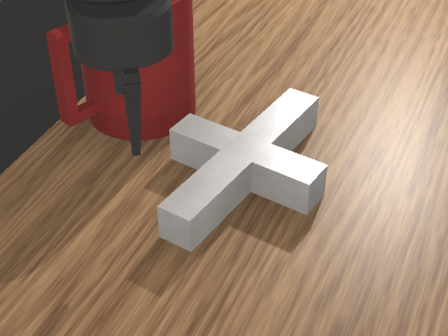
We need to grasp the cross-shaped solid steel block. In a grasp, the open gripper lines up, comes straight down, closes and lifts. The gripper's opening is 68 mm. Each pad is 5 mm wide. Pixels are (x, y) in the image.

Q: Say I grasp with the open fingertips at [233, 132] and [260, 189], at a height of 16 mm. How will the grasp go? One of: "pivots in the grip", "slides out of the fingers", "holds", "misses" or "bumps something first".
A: holds
